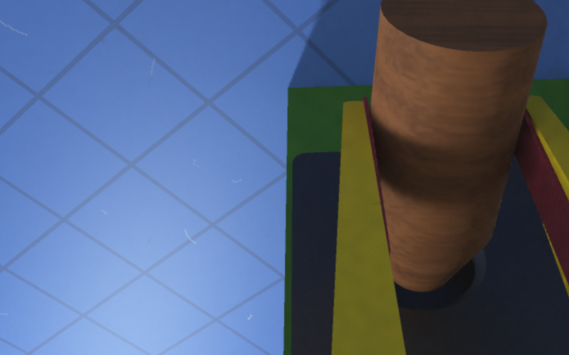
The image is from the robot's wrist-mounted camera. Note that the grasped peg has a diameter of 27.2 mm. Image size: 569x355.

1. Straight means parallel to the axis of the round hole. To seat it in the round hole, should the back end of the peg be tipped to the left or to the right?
left
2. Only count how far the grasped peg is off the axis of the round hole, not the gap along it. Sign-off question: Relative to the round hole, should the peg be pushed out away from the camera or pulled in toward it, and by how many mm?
Out away from the camera, 6.2 mm
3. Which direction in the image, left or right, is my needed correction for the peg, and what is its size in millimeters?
Left, 0.9 mm
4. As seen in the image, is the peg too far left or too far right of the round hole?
Too far right
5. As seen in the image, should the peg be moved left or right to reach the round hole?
Left
